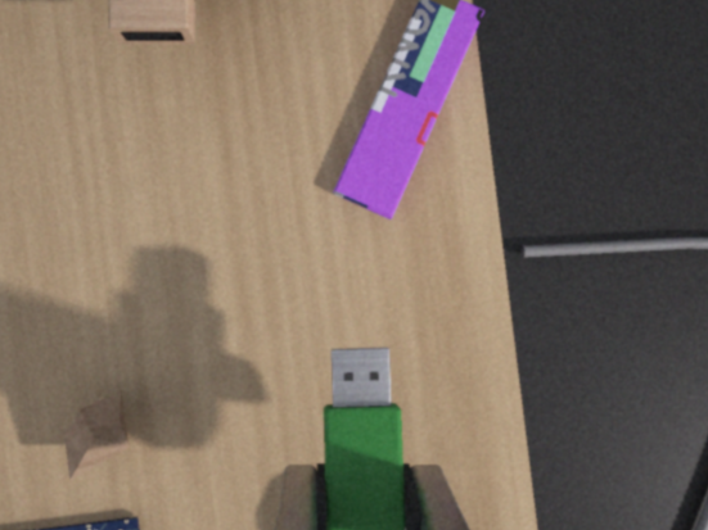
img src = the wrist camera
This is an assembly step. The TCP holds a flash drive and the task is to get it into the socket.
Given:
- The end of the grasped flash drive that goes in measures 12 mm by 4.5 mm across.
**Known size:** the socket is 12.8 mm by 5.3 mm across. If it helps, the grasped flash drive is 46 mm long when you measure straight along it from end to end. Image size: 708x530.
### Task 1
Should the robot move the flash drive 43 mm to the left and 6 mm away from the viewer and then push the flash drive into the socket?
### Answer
Not yet. Swing the flash drive's rear end 3° away from the viewer, pivoting on its tip. Then make that move, and push it straight in.

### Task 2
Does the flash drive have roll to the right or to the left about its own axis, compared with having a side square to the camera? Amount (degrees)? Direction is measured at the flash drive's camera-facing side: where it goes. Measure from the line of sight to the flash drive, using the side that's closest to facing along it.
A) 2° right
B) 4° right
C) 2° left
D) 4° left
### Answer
B

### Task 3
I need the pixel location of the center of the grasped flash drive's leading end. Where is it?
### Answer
(359, 348)

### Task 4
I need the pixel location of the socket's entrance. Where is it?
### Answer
(153, 36)

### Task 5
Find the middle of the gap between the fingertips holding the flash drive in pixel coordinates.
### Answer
(362, 478)

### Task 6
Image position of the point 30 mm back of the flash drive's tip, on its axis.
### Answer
(364, 492)

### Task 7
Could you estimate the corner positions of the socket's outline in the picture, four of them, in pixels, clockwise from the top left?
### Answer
(119, 31), (180, 31), (185, 41), (126, 41)

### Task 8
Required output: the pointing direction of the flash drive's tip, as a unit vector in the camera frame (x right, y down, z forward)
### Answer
[-0.03, -1.00, 0.04]

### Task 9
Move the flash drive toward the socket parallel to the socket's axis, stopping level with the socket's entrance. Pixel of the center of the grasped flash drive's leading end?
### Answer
(356, 29)
